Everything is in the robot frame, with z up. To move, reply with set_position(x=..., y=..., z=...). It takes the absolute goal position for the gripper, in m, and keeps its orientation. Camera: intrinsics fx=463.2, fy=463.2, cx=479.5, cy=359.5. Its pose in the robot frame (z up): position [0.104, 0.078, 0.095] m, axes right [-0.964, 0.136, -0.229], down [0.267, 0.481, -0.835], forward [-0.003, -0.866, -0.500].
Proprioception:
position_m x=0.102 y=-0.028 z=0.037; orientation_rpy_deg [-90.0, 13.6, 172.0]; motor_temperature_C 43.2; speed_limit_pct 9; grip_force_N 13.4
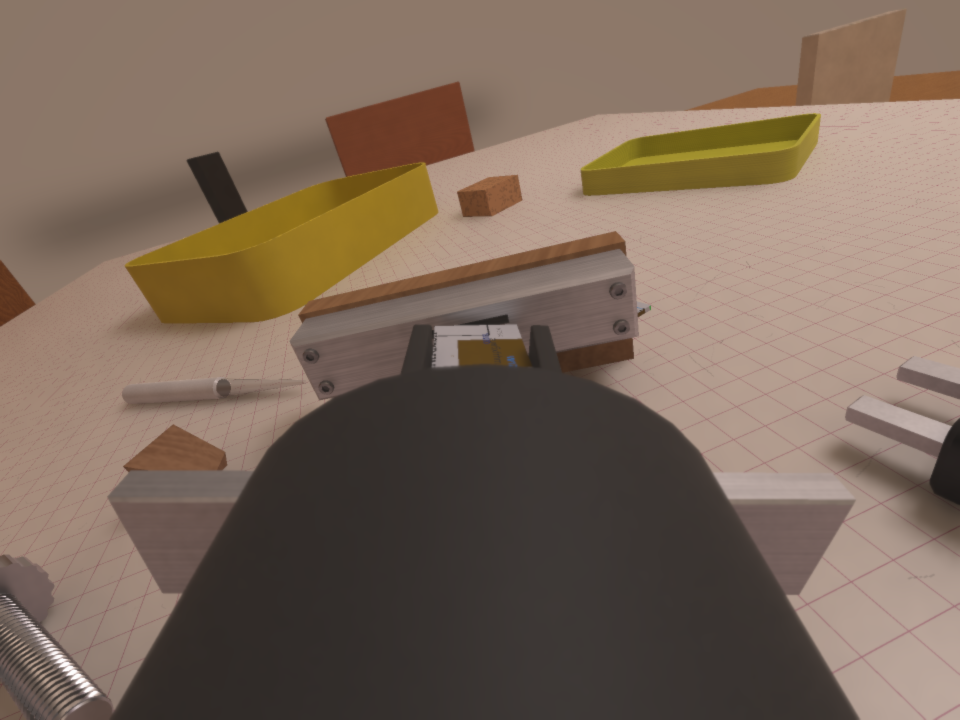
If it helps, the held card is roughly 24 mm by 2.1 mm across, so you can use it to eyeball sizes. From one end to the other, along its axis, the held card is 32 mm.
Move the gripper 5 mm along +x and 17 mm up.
set_position(x=0.107, y=-0.028, z=0.054)
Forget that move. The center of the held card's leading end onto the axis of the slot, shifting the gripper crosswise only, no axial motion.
set_position(x=0.105, y=-0.028, z=0.037)
